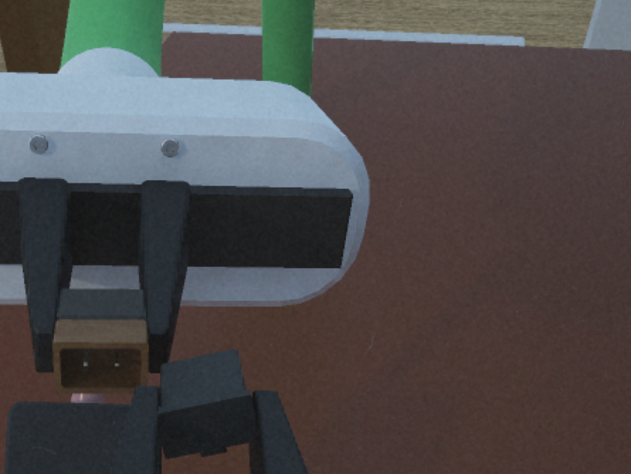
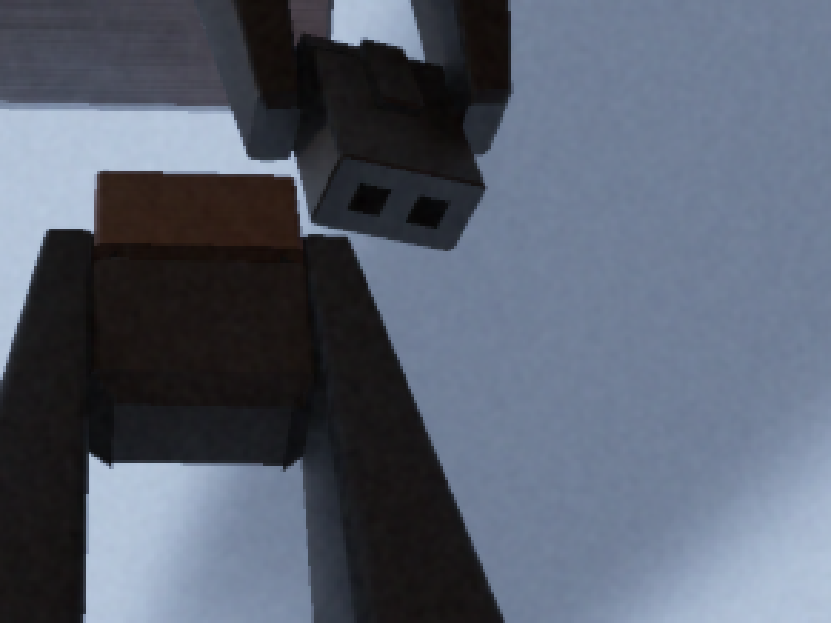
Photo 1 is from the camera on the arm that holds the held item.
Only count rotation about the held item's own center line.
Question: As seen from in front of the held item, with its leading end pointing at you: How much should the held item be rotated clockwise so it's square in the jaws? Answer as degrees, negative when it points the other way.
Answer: -16
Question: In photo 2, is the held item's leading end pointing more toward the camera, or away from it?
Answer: toward
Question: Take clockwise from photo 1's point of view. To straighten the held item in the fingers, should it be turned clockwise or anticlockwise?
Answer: clockwise
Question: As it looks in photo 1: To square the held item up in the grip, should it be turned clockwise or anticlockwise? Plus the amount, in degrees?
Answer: clockwise, 16 degrees
